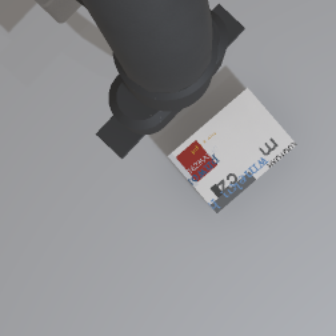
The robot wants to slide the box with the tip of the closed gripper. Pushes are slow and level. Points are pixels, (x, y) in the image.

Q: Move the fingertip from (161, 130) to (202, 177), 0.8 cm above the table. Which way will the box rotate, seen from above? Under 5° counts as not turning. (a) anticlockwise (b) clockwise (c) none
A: a
